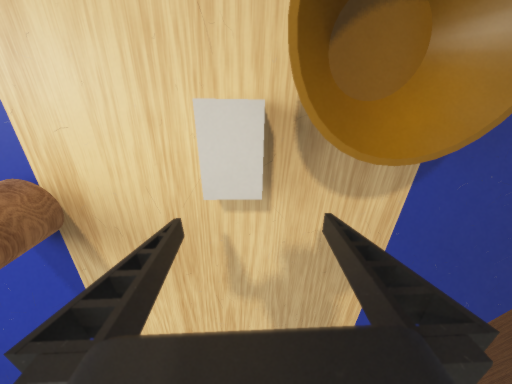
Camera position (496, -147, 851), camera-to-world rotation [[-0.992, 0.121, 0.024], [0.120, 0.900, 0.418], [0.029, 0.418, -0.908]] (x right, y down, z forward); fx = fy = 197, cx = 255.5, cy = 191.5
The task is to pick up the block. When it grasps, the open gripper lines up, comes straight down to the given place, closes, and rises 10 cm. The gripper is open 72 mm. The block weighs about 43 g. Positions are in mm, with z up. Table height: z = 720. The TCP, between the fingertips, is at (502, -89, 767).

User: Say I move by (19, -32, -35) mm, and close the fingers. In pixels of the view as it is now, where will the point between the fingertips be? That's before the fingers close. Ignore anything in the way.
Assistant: (214, 151)

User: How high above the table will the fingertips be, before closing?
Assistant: 12 mm

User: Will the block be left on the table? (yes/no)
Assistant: no
